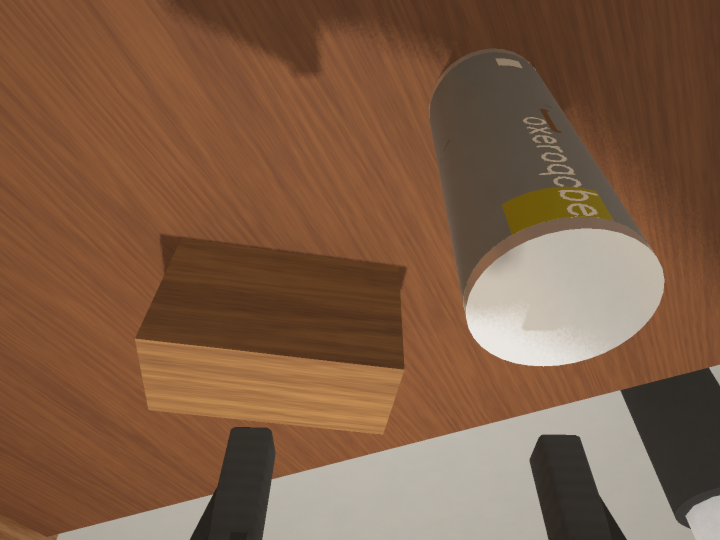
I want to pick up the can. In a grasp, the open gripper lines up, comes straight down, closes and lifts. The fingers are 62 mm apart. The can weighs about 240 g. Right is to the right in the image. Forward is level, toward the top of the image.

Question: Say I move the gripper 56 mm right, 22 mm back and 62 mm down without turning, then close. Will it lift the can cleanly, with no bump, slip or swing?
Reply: No.

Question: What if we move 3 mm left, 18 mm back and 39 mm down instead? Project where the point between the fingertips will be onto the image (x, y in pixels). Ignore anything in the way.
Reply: (385, 365)

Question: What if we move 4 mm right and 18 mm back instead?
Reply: (413, 481)

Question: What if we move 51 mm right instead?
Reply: (618, 448)

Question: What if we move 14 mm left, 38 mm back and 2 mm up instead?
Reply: (346, 522)

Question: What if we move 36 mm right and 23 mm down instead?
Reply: (534, 371)

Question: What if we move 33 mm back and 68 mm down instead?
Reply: (391, 329)

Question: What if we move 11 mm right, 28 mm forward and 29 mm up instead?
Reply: (488, 514)
